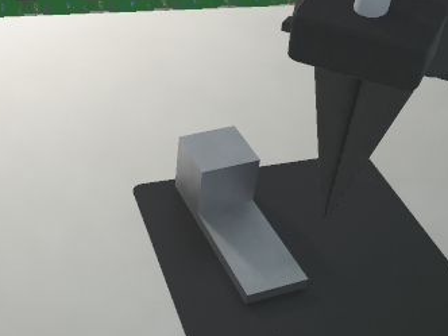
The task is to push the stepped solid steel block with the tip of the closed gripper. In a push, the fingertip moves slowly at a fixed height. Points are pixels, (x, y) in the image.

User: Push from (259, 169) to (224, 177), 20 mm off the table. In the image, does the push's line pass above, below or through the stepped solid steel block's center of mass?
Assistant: Above it

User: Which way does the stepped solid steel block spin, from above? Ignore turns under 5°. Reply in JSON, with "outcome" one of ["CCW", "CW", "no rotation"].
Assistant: {"outcome": "CCW"}
